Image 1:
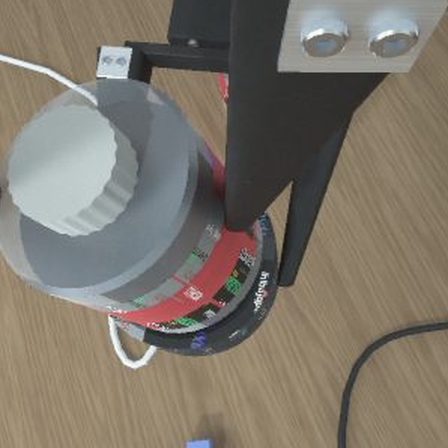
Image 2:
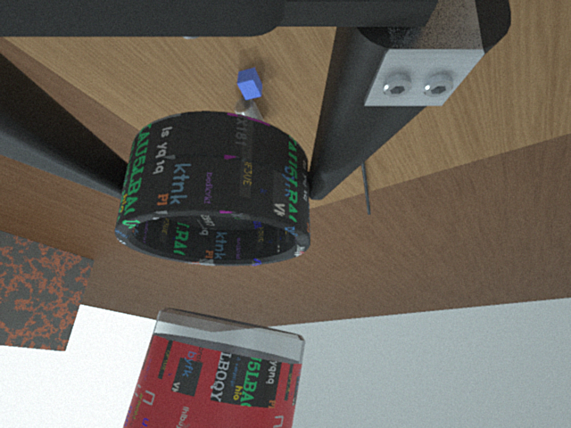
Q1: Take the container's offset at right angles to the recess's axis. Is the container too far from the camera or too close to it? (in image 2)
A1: Too far from the camera, by 4.9 mm.
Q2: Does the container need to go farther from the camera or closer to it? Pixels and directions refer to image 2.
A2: Closer to the camera, by 4.9 mm.
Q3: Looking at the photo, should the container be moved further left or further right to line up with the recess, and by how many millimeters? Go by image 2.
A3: Further left, 10.1 mm
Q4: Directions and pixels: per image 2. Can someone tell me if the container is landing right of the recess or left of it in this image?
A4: It's landing right of it.
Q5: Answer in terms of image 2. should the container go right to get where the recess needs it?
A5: no
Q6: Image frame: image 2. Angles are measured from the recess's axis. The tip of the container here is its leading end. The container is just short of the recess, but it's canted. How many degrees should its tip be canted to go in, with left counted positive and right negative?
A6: +11°
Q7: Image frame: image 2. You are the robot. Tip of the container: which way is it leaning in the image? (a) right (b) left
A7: a
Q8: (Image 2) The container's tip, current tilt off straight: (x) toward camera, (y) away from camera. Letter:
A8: x
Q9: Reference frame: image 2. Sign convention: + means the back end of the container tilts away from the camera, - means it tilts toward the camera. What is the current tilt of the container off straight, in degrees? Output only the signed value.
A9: +3
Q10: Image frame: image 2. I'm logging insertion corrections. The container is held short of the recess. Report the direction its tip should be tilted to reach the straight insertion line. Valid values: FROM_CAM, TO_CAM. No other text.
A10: FROM_CAM
